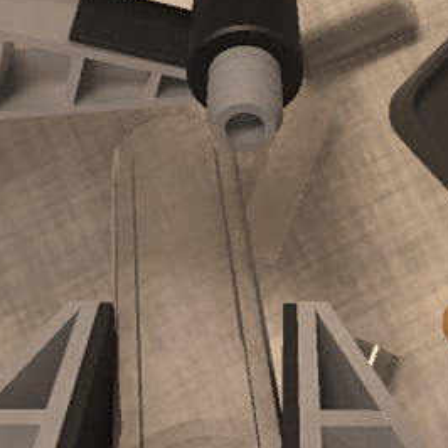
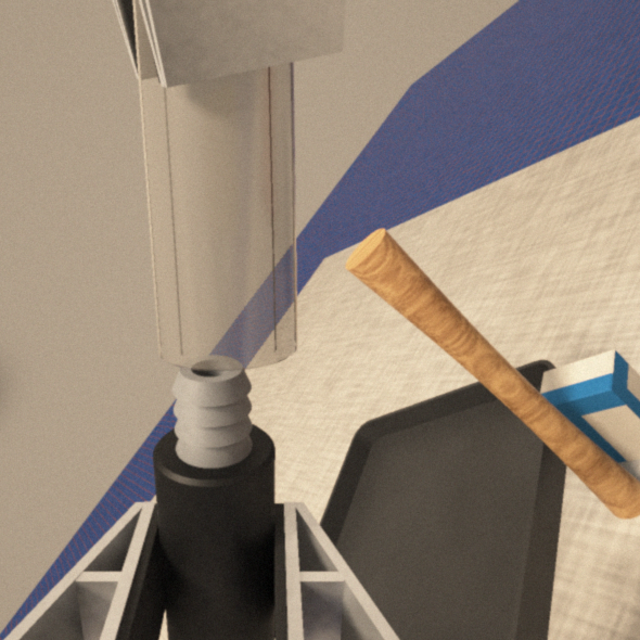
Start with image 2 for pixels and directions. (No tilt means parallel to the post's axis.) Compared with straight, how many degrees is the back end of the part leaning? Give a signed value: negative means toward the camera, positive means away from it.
+7°

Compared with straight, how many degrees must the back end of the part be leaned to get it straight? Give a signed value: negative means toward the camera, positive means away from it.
-7°

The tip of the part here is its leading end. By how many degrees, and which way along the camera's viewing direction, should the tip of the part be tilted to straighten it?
7° away from the camera

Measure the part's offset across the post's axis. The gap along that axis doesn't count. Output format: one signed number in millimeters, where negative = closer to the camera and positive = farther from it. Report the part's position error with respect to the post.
-8.9

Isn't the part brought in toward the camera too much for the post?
Yes

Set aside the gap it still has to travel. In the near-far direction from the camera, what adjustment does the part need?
Move it farther from the camera.

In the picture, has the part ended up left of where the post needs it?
No
